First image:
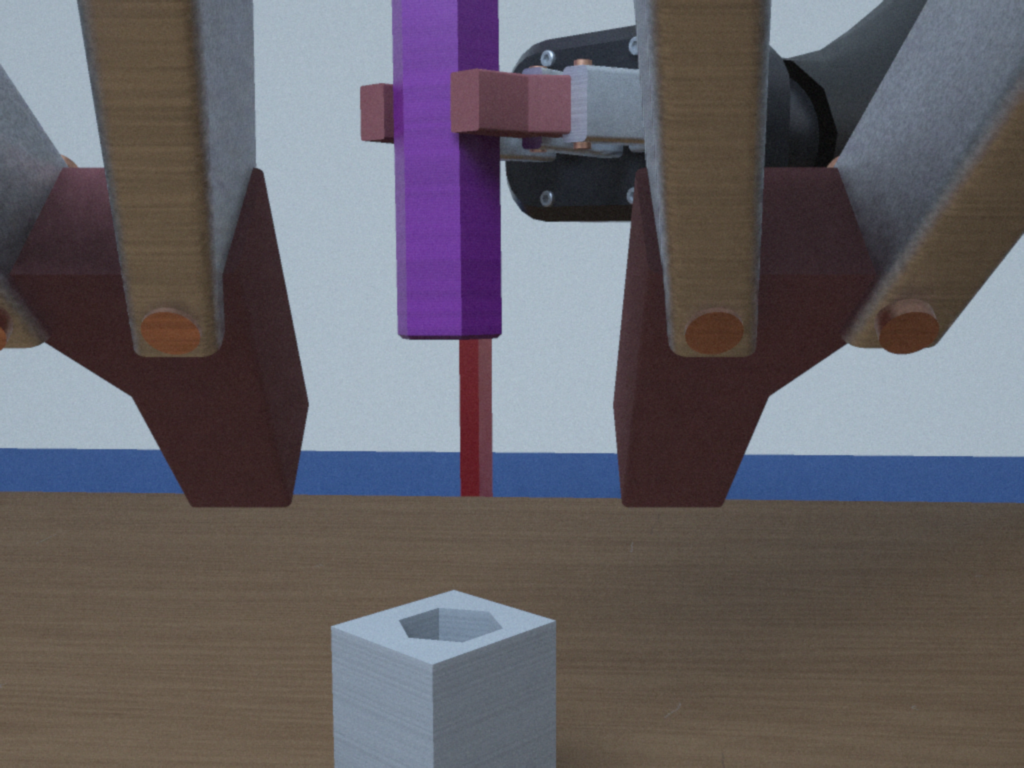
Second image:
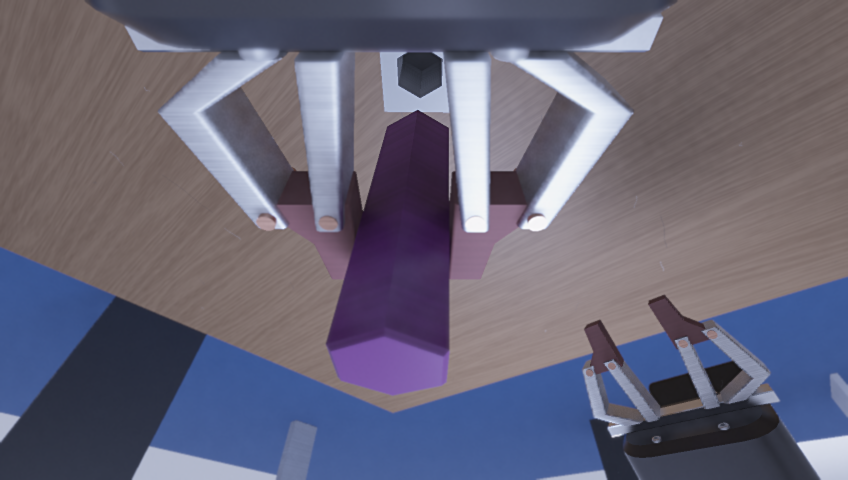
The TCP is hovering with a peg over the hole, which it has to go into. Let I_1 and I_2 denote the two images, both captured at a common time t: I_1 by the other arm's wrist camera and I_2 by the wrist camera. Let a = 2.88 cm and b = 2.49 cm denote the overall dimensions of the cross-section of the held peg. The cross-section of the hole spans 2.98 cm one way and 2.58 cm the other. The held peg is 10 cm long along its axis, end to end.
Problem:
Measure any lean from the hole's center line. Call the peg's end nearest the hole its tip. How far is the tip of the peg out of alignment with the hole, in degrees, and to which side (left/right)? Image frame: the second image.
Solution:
2 degrees, right
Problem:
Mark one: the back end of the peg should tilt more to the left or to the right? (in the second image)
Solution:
right
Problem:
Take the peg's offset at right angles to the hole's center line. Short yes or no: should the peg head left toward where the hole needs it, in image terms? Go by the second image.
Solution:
Yes
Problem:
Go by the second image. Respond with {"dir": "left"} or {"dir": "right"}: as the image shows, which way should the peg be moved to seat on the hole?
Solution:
{"dir": "left"}
